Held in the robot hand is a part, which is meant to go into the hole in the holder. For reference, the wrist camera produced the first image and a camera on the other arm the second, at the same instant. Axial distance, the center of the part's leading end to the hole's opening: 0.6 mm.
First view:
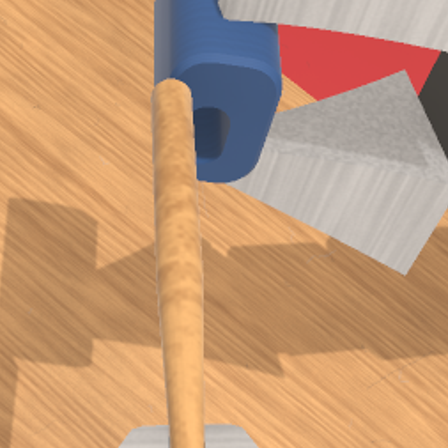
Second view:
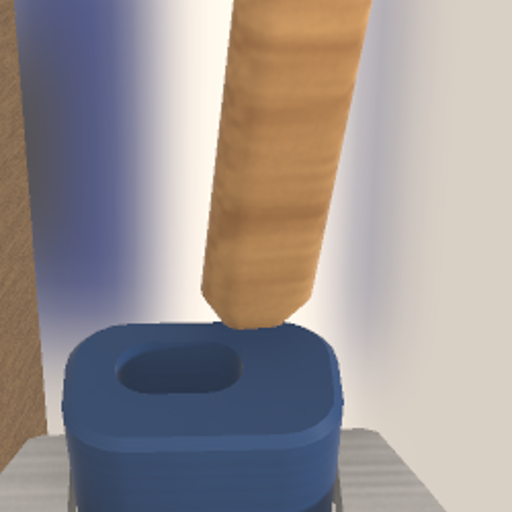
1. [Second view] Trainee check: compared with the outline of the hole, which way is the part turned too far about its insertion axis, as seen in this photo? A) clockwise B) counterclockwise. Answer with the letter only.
B

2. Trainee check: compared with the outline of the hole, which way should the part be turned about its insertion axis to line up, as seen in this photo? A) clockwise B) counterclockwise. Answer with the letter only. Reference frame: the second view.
A

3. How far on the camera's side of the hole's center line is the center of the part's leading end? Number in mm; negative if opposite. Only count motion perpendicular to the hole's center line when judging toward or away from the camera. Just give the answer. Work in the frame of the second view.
-8

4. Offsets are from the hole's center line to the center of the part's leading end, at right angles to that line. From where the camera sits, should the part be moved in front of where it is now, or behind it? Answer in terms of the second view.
in front

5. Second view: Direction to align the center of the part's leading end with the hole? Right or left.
Left

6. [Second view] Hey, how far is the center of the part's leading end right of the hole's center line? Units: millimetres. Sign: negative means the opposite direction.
9

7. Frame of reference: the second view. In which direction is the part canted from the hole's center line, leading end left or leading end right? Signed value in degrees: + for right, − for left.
-6

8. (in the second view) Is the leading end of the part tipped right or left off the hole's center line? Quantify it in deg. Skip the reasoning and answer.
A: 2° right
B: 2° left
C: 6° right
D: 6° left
D
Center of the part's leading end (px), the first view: [171, 97]
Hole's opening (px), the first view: [204, 136]
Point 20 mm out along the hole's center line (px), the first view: [206, 214]
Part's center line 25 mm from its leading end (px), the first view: [175, 188]
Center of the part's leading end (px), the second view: [252, 316]
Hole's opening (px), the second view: [179, 367]
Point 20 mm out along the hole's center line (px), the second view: [172, 220]
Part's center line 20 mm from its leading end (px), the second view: [275, 171]
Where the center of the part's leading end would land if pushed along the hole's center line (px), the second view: [252, 319]
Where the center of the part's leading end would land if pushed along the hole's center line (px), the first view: [171, 95]
